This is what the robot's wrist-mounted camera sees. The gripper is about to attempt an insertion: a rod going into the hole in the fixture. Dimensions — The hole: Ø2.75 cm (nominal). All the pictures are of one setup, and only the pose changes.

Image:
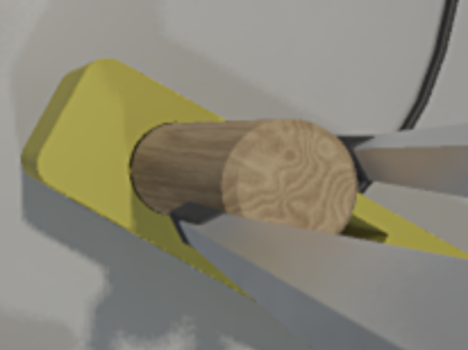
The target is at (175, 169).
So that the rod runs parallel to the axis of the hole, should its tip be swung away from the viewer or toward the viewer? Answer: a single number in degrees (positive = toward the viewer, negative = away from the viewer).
0.0
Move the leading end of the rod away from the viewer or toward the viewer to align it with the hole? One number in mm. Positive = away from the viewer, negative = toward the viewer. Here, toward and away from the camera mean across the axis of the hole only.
0.0
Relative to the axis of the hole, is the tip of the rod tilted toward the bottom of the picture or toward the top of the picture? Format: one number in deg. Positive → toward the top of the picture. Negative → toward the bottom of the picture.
0.0
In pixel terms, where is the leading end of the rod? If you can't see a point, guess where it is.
(175, 169)

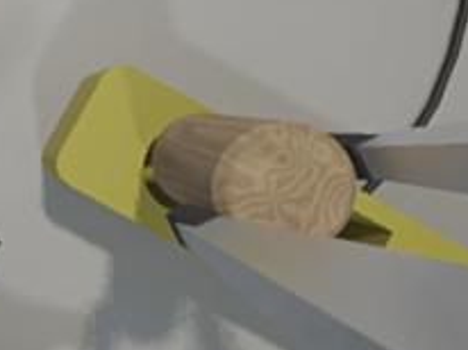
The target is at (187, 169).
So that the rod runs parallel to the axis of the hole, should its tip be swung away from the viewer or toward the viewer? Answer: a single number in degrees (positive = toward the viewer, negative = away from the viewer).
4.9
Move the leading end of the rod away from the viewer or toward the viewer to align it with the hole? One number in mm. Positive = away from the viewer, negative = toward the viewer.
2.0
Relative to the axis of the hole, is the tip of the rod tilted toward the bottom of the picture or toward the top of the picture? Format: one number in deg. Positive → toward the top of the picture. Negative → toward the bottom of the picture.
3.4
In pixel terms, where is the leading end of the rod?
(198, 159)

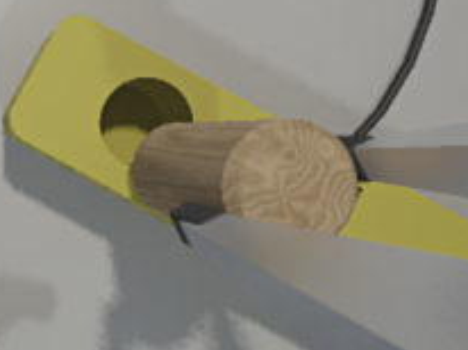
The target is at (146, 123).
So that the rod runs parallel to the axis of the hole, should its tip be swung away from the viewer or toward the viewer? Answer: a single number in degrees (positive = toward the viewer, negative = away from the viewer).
-3.0
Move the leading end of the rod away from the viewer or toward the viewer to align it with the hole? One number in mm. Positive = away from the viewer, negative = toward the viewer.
-8.4
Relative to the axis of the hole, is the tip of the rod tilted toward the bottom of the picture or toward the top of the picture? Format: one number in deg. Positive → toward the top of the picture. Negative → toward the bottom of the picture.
0.2
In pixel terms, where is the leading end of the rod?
(175, 169)

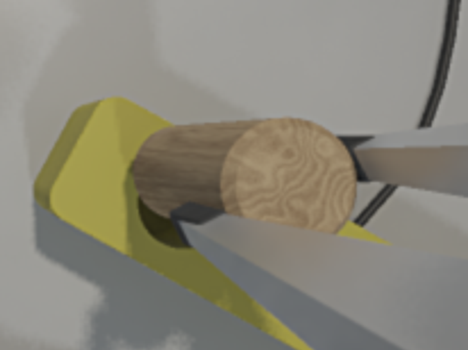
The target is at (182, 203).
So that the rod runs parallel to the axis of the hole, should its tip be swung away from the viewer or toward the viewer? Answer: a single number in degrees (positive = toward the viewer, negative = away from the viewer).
0.0
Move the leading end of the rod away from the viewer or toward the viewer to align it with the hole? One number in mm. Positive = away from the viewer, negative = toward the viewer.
6.4
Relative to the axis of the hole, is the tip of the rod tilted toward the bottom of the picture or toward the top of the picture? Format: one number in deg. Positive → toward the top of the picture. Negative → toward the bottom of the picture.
0.0
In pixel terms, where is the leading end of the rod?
(177, 171)

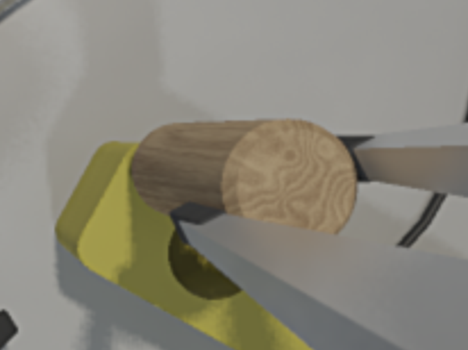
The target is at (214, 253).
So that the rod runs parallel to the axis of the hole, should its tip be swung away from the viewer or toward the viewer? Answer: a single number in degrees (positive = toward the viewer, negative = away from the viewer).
0.0
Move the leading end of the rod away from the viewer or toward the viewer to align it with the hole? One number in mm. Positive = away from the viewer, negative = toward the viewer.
19.1
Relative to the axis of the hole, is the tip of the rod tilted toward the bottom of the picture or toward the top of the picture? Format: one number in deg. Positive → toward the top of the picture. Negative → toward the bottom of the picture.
0.0
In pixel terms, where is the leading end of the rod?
(175, 169)

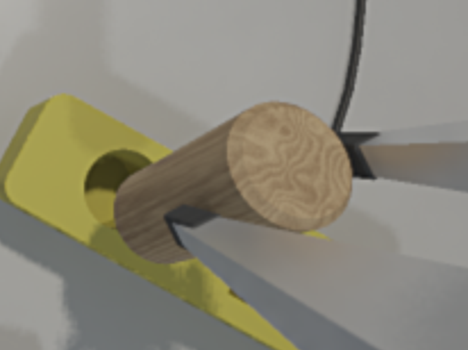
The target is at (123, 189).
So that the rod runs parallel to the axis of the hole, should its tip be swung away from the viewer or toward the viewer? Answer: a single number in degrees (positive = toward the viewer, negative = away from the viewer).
-3.1
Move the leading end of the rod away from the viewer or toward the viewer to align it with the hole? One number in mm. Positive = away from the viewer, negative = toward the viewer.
0.7
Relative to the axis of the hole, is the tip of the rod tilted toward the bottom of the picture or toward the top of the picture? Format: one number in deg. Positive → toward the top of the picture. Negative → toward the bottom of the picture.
-16.2
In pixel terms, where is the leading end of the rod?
(155, 217)

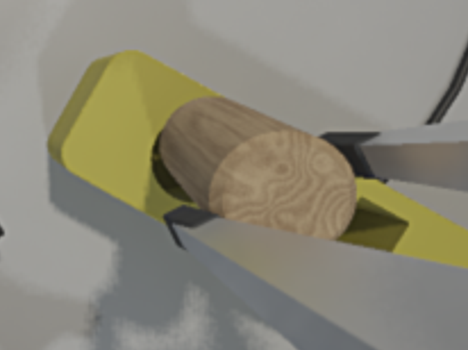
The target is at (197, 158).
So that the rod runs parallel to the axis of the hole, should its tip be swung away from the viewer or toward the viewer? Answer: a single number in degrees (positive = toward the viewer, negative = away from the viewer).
5.3
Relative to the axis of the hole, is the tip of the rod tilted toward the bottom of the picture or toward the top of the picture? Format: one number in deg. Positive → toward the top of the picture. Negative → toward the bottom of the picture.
8.5
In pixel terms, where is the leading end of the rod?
(207, 141)
